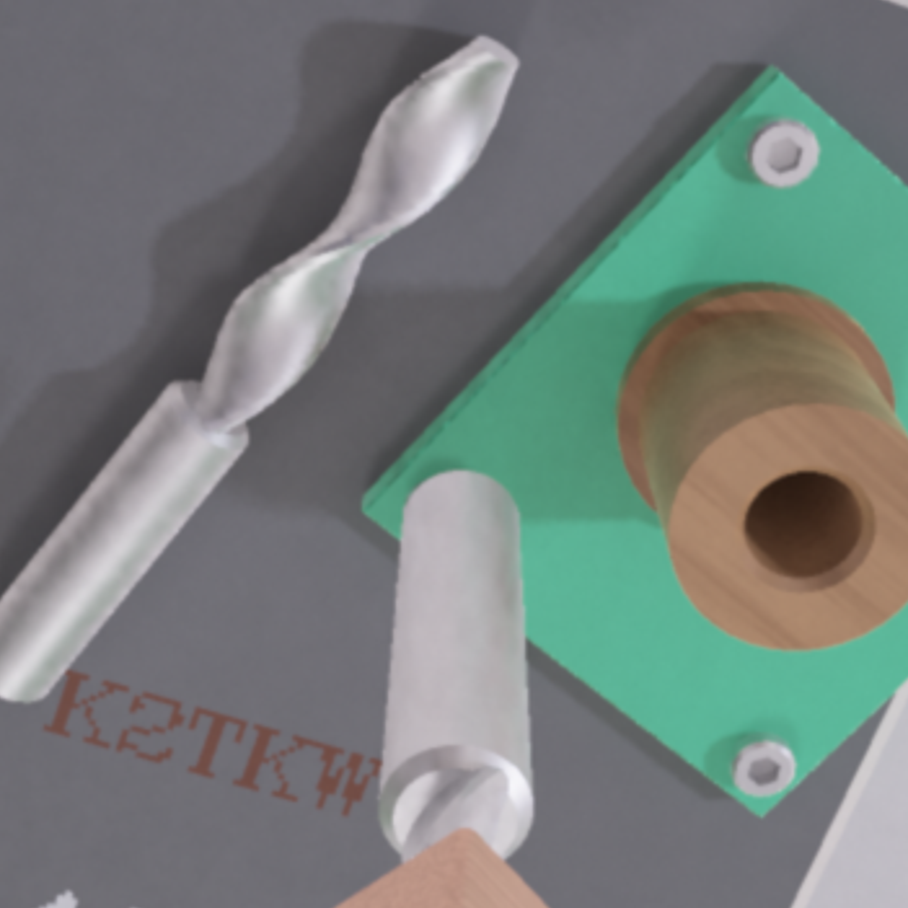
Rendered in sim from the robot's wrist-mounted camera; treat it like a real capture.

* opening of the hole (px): [805, 530]
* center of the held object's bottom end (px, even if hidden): [461, 516]
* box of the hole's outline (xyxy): [746, 475, 864, 583]
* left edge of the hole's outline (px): [746, 543]
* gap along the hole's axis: 1.5 mm
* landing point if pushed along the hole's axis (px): [461, 508]
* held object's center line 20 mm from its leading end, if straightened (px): [466, 648]
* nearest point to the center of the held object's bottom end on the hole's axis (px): [809, 538]
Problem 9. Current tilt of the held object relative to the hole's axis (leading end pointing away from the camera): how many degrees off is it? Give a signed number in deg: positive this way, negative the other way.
-1
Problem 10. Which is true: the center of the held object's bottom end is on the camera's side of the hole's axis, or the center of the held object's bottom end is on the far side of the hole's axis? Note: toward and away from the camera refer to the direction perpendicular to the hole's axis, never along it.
camera's side
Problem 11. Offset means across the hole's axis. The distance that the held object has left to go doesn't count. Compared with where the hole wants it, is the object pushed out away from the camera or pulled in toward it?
Pulled in
